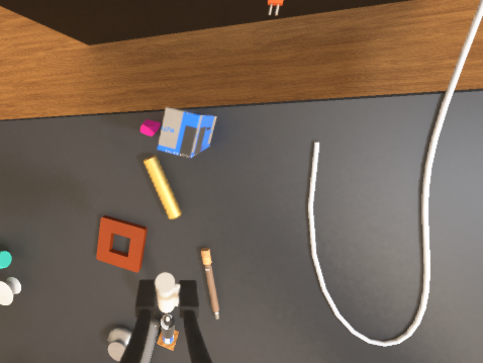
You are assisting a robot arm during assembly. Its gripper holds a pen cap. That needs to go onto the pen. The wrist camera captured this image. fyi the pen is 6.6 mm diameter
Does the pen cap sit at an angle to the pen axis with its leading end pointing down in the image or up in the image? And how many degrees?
1° down

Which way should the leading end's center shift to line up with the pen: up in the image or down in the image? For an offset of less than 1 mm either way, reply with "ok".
Up

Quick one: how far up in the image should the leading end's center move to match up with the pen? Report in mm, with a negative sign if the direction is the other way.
+6.9
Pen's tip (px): (167, 317)
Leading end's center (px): (166, 304)
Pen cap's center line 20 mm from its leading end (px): (165, 293)

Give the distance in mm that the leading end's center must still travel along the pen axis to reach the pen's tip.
Hard to tell when looking along the axis: probably 64 to 90 mm. A side view would help.
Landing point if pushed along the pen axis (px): (167, 327)
